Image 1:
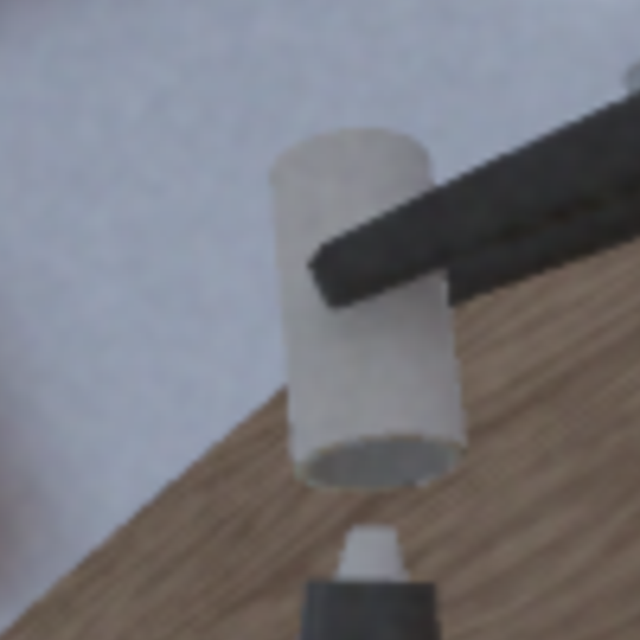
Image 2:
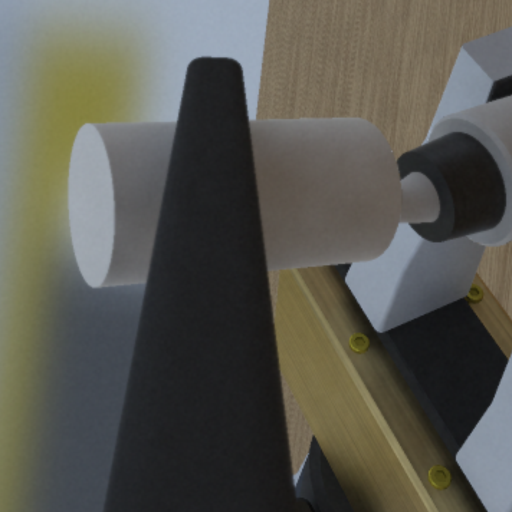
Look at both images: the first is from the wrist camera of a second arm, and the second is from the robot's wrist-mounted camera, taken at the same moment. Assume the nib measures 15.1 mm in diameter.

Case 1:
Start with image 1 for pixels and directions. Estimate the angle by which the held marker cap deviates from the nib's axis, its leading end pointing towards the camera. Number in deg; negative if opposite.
11
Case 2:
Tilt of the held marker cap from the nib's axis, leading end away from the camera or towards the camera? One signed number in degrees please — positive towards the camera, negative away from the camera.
11
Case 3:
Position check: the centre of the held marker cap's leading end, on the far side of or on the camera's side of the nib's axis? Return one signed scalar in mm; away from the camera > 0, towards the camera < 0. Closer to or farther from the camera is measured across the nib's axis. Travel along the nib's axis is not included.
8
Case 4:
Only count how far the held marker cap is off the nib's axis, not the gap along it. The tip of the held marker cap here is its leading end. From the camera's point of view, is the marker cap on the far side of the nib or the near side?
The far side
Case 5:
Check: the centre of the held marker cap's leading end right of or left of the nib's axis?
Right
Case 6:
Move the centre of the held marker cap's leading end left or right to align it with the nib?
Left
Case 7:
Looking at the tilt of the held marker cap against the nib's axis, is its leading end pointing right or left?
Right
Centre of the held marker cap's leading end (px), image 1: (381, 465)
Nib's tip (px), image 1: (372, 529)
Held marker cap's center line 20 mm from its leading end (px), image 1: (363, 298)
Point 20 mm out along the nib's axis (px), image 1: (379, 338)
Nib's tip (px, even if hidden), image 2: (390, 208)
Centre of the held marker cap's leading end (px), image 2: (358, 188)
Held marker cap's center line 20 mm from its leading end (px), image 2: (221, 196)
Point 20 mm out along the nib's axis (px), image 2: (266, 250)
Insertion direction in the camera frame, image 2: [0.91, -0.24, 0.34]
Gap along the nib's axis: 8 mm
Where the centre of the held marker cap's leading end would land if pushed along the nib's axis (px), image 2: (406, 173)
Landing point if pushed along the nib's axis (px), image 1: (378, 535)
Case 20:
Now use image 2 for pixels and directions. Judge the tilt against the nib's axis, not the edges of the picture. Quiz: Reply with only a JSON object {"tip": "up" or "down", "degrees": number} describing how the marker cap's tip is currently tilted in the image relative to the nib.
{"tip": "down", "degrees": 12}
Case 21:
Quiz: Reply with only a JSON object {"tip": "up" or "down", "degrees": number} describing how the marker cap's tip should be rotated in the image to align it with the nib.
{"tip": "up", "degrees": 12}
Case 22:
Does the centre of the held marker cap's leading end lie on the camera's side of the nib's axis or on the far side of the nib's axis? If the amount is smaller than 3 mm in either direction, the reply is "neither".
Camera's side
